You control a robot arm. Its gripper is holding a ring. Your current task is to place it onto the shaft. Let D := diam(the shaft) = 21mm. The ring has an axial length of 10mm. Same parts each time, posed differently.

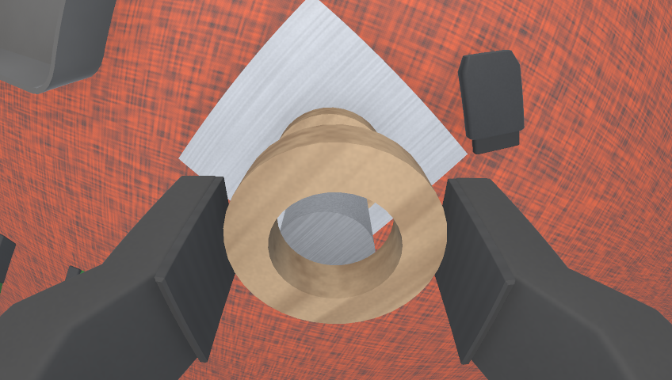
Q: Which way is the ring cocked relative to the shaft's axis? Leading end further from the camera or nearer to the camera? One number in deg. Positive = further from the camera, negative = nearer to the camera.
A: 0
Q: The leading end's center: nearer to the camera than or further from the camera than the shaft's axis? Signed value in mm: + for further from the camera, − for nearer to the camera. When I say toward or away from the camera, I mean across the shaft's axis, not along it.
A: -8.6
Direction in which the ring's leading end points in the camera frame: [0.00, -0.46, 0.89]

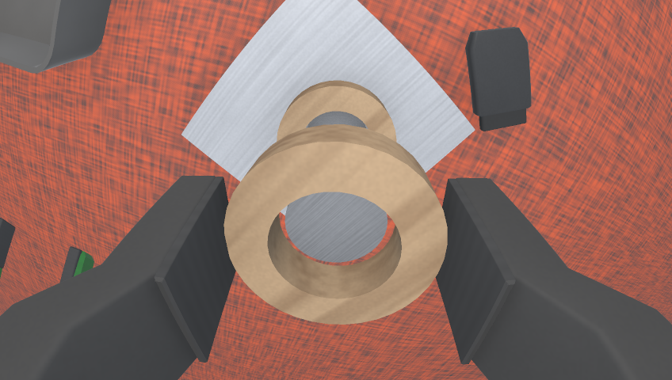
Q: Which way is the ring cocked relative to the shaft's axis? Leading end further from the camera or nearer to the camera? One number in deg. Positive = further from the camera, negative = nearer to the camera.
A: +3
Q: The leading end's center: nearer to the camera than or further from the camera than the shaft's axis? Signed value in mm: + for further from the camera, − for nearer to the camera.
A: -2.2
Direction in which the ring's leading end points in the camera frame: [0.06, -0.45, 0.89]

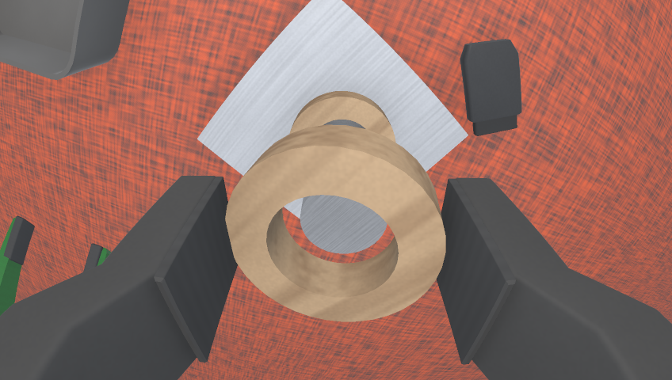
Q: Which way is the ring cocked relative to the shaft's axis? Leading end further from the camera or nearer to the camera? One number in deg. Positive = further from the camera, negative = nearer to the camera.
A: +1
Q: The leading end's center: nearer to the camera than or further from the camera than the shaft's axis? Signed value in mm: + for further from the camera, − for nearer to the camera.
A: -8.1
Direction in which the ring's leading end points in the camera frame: [0.15, -0.49, 0.86]

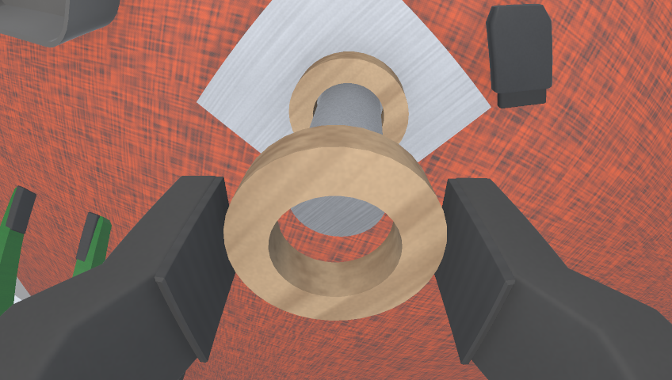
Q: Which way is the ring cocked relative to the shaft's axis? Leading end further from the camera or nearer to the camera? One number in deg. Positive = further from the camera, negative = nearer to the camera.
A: +8
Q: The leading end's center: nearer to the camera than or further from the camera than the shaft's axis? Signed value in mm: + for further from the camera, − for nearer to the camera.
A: 0.0
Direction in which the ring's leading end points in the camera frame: [0.00, -0.50, 0.86]

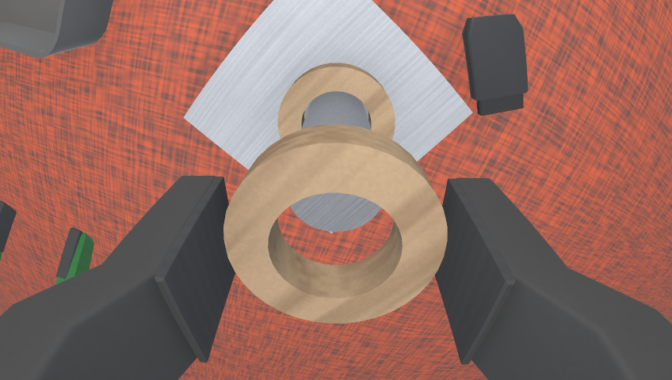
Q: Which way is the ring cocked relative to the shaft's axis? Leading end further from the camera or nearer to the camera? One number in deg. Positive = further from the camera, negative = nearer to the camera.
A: +3
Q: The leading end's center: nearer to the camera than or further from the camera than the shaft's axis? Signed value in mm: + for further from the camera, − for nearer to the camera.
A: +3.0
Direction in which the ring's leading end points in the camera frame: [0.01, -0.46, 0.89]
